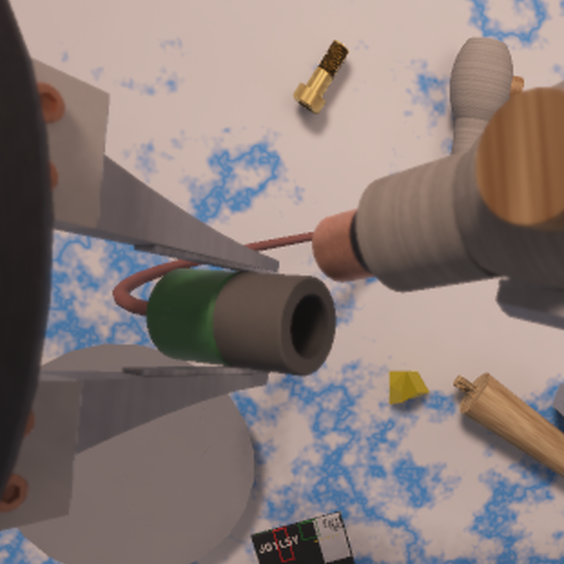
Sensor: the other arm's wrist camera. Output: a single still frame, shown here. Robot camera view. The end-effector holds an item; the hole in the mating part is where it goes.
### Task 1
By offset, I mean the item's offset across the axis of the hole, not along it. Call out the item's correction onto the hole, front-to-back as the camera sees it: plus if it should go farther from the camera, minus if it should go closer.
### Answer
+8.8 mm
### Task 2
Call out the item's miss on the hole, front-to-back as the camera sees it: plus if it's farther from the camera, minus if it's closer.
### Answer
-8.8 mm
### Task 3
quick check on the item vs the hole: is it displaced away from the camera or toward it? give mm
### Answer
toward the camera, 8.8 mm
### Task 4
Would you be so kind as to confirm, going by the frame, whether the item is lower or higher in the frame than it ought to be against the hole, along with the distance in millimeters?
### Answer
Higher, 13.2 mm
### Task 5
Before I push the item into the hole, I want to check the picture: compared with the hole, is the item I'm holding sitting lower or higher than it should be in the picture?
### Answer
higher
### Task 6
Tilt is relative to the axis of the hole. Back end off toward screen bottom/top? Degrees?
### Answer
Toward screen top, 10°
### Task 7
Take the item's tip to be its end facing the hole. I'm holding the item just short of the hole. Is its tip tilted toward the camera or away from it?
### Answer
Away from the camera.
